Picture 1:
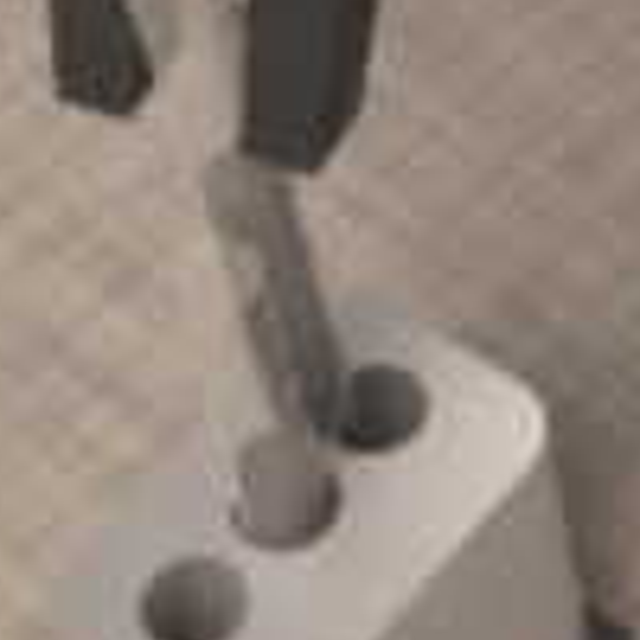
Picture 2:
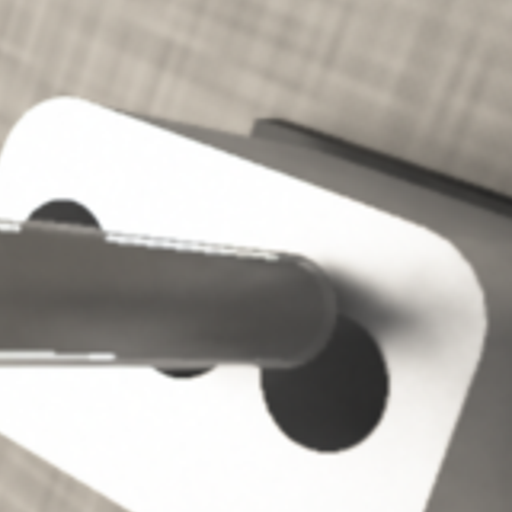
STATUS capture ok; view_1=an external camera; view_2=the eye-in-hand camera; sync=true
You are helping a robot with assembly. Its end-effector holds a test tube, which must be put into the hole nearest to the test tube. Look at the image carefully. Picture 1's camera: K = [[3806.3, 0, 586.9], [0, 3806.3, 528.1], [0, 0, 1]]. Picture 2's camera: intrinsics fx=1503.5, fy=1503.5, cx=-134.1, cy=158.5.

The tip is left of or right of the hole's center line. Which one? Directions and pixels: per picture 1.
left

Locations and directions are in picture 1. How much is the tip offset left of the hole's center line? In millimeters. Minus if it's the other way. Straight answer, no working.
+7.8

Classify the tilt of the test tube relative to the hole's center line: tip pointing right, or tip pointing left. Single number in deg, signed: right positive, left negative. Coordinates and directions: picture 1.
0
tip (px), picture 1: (313, 412)
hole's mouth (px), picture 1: (375, 409)
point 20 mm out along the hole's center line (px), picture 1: (350, 318)
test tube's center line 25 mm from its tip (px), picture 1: (278, 298)
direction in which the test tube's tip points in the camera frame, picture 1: [0.11, 0.53, 0.84]
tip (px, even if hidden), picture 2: (287, 308)
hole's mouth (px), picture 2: (322, 382)
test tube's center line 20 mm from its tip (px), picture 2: (176, 301)
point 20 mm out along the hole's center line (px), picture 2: (213, 383)
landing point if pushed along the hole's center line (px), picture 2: (294, 309)
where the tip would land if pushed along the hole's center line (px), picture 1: (314, 418)

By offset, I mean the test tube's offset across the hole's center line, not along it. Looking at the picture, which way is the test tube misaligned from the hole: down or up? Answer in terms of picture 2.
Up

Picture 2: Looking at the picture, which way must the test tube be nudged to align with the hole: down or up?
Down
